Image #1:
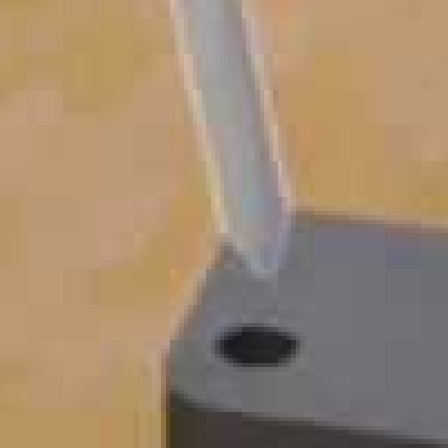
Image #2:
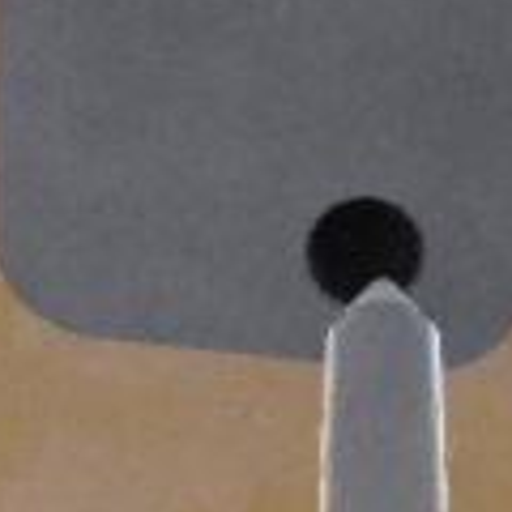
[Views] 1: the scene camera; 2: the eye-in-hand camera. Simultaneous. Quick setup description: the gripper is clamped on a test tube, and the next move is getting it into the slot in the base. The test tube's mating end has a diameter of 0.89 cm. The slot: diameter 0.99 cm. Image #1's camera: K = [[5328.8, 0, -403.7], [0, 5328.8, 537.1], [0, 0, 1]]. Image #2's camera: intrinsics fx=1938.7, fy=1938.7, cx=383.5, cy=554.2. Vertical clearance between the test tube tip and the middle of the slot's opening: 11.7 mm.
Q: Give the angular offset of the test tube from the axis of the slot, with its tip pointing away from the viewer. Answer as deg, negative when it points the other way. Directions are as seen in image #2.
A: -11
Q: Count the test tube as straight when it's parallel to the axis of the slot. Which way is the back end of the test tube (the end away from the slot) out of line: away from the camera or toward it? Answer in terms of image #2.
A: Away from the camera
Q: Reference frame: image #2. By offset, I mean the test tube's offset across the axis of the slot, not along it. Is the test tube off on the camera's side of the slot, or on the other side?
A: the camera's side
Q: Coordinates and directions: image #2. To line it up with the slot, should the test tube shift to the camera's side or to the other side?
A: the other side
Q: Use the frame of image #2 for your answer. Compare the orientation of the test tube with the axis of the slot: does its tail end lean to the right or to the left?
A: left
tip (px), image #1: (267, 273)
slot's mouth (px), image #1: (257, 344)
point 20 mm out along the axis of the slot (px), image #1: (258, 211)
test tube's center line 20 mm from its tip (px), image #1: (238, 135)
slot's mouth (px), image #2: (364, 255)
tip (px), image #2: (383, 291)
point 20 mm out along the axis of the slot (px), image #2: (367, 349)
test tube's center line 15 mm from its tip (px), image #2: (383, 401)
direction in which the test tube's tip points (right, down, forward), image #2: [0.00, -0.65, 0.76]
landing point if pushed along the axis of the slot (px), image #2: (380, 239)
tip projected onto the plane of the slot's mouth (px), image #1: (267, 351)
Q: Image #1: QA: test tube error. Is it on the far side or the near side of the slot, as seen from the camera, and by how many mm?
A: Near side, 1.5 mm
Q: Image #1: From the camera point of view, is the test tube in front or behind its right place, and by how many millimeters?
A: In front, 1.5 mm
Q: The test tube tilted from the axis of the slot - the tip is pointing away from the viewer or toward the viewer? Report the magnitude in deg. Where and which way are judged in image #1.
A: 3° toward
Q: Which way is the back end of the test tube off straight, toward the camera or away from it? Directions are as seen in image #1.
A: Away from the camera, by 3°.
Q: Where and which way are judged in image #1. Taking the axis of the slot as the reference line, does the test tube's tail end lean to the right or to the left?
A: left
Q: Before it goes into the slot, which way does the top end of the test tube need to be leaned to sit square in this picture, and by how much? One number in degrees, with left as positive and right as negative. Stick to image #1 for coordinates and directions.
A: -11°
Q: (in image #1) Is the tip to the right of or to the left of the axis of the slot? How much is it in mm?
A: 1.2 mm right
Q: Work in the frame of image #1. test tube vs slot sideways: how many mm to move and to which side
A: 1.2 mm, left
